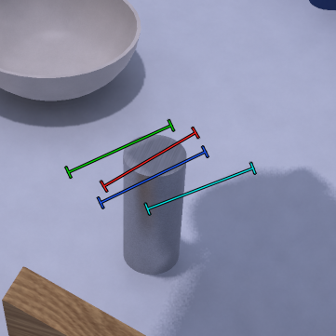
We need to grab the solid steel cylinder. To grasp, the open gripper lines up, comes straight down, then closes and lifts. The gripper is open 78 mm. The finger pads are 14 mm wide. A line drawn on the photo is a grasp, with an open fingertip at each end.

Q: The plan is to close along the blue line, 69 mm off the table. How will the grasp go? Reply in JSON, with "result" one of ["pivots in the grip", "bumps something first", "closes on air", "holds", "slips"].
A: {"result": "holds"}
